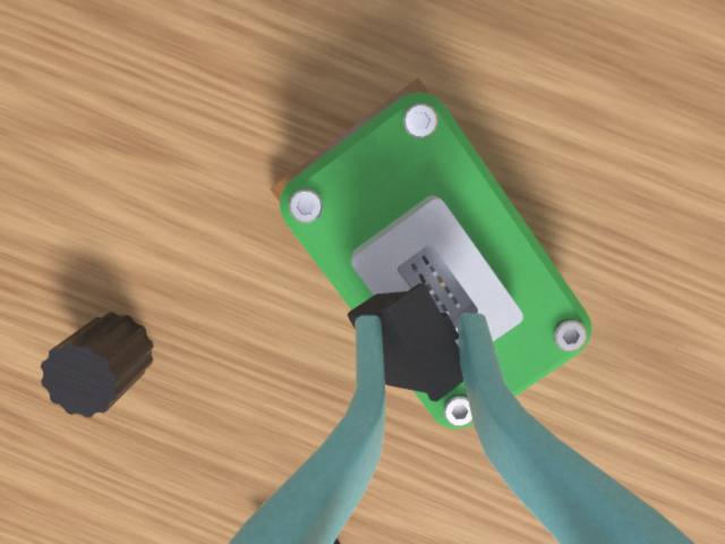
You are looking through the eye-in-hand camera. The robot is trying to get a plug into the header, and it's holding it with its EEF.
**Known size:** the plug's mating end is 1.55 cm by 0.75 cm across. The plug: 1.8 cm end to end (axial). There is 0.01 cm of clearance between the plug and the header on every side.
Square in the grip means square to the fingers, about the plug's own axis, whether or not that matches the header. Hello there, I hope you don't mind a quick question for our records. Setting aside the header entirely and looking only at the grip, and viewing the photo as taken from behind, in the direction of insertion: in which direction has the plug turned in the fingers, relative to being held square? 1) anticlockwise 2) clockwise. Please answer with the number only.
1

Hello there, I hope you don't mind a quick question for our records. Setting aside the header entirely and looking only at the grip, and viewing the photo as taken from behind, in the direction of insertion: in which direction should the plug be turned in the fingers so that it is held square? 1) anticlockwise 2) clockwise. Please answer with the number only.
2

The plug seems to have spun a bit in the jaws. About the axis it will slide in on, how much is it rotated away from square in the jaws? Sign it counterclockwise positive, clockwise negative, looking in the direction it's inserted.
30°

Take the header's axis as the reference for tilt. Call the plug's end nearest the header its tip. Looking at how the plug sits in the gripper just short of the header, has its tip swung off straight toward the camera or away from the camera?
Its tip has swung 8° away from the camera.

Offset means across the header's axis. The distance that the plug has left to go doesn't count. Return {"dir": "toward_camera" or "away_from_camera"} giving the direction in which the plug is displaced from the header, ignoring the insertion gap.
{"dir": "away_from_camera"}

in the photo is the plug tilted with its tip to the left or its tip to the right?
left

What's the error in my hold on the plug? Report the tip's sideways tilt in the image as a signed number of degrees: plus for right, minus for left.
-27°

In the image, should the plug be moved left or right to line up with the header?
Right

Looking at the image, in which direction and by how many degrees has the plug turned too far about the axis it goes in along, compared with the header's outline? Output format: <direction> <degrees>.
clockwise 8
